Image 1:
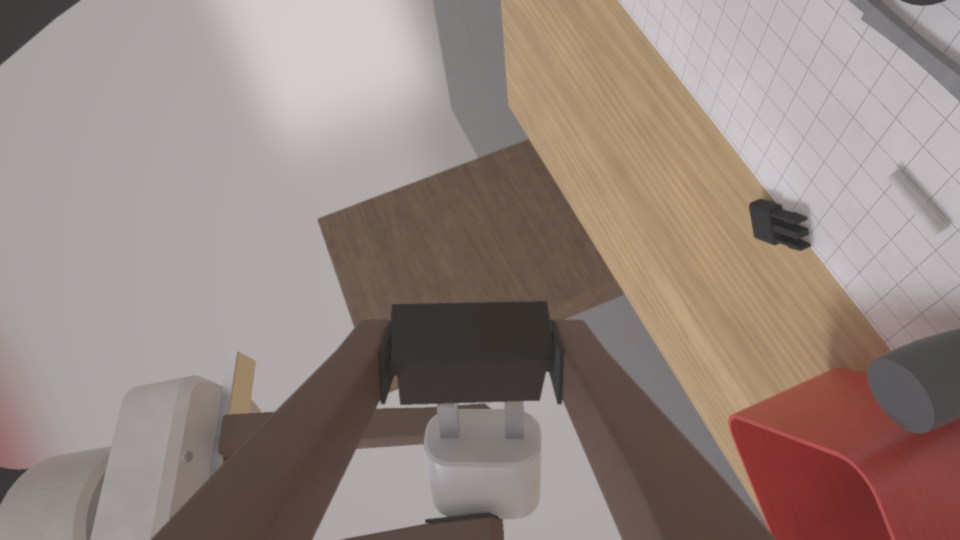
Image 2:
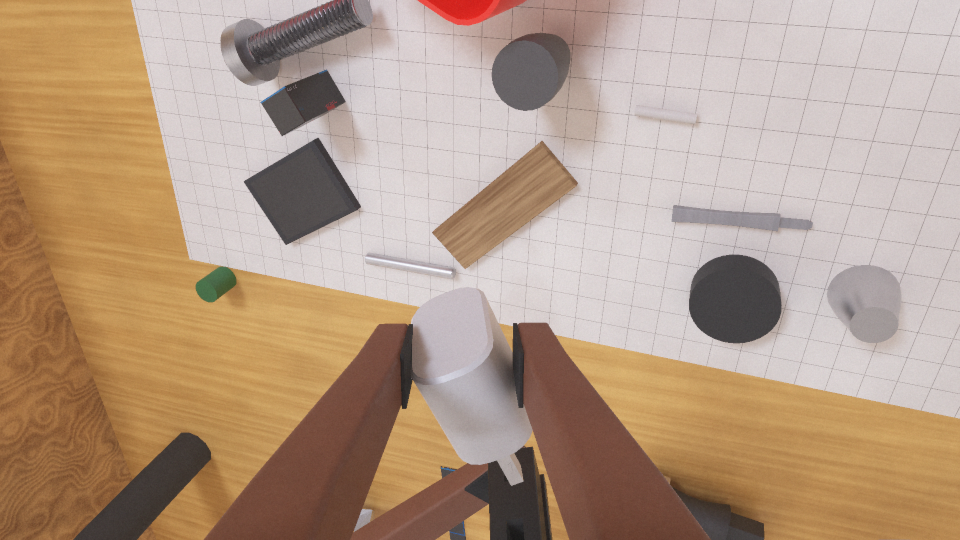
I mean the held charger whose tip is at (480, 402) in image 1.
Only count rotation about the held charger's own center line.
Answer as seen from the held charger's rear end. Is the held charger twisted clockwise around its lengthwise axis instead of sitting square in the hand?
no
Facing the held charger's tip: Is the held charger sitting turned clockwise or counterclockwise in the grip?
clockwise
